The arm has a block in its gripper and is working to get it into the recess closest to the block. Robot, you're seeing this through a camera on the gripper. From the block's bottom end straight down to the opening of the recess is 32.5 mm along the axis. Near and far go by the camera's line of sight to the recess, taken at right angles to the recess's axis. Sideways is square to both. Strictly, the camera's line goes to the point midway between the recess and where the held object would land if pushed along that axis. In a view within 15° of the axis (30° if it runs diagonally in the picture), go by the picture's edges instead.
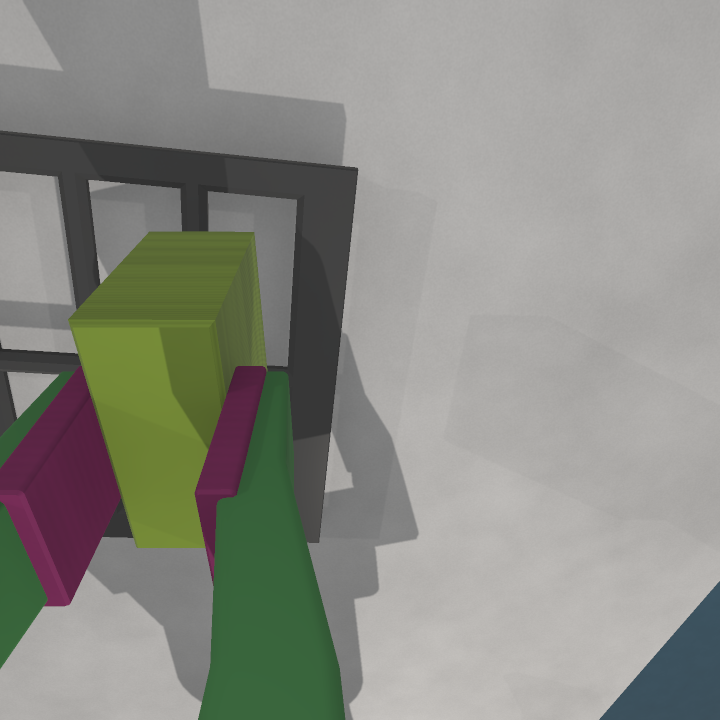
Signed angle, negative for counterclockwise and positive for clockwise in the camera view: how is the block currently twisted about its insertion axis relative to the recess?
-6°
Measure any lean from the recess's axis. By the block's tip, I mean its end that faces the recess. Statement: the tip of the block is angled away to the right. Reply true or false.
true
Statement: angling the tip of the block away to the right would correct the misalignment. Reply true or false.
false
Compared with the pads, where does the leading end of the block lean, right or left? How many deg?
0 deg
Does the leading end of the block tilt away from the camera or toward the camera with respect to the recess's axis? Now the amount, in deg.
Toward, 4 deg
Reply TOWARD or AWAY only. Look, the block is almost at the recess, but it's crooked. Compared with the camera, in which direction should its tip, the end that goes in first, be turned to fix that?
AWAY
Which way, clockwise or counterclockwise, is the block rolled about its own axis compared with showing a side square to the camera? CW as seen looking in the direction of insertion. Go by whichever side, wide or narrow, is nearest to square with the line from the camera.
Counterclockwise
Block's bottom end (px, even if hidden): (217, 334)
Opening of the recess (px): (249, 290)
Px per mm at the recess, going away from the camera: 3.1
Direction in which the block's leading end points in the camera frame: [-0.01, -0.53, 0.85]
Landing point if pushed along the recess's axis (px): (234, 287)
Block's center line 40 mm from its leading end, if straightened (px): (184, 429)
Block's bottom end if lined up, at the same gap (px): (236, 338)
